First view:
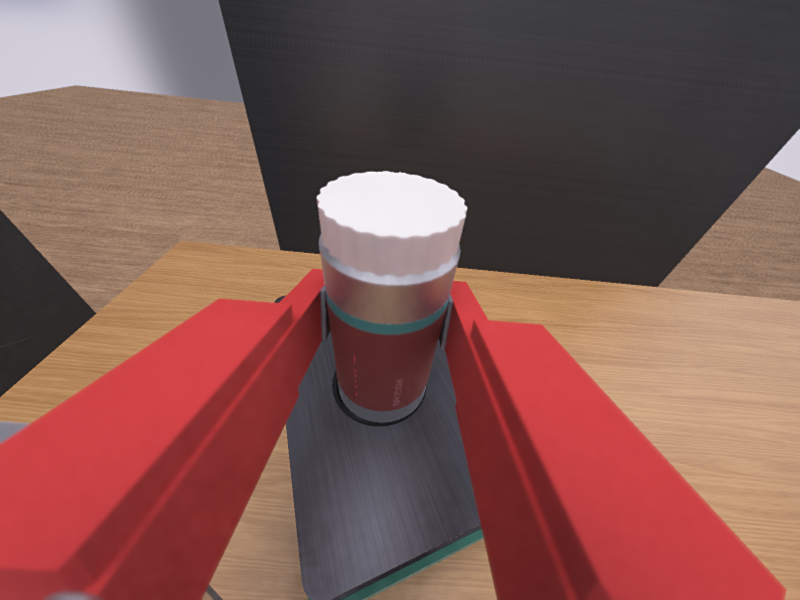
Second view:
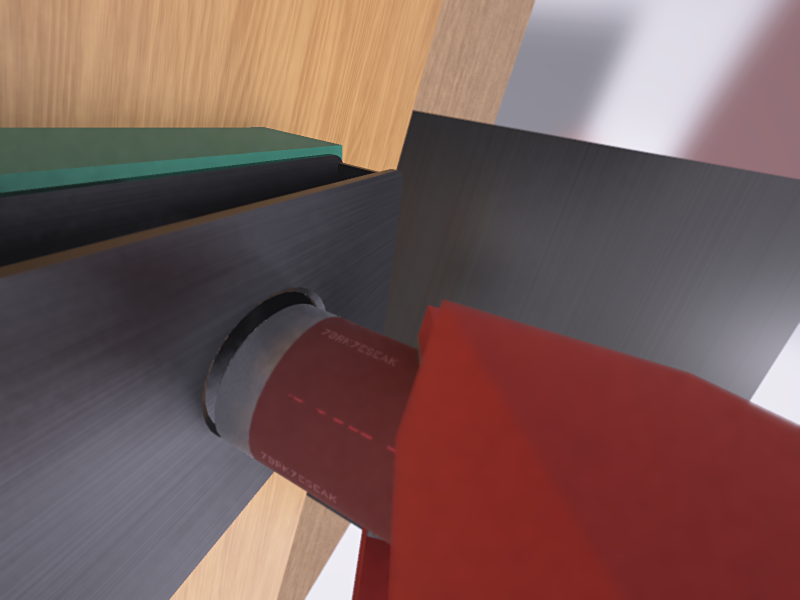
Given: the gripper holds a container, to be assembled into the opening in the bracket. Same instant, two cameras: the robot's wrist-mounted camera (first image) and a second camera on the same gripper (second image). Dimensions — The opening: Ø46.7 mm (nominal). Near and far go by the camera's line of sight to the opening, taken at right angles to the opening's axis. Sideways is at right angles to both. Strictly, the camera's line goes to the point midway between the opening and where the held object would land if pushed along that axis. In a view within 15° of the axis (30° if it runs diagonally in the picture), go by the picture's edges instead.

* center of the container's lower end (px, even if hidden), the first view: (382, 382)
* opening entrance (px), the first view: (380, 380)
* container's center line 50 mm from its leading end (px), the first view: (386, 316)
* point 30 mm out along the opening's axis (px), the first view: (381, 345)
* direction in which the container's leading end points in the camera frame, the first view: [-0.08, 0.72, 0.69]
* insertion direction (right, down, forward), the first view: [-0.08, 0.72, 0.69]
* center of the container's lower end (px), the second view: (277, 369)
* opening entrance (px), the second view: (278, 361)
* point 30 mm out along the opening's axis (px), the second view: (358, 401)
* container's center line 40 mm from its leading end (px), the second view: (389, 426)
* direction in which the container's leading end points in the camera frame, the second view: [-0.90, -0.34, 0.26]
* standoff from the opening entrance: 1.7 mm
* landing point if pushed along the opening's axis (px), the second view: (273, 367)
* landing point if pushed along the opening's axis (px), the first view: (382, 383)

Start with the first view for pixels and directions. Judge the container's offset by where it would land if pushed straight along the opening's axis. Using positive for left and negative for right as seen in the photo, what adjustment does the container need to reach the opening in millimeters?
+1.3 mm

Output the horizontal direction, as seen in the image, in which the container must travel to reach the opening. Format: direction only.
left

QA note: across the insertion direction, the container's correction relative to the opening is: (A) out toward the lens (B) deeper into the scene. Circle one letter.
B

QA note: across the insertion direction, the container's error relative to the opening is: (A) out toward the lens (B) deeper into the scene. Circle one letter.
A

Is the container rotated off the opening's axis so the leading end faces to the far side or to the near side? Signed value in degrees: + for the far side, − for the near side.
0

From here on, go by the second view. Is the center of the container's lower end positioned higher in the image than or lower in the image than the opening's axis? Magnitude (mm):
lower, 2.3 mm

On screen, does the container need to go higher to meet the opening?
Yes
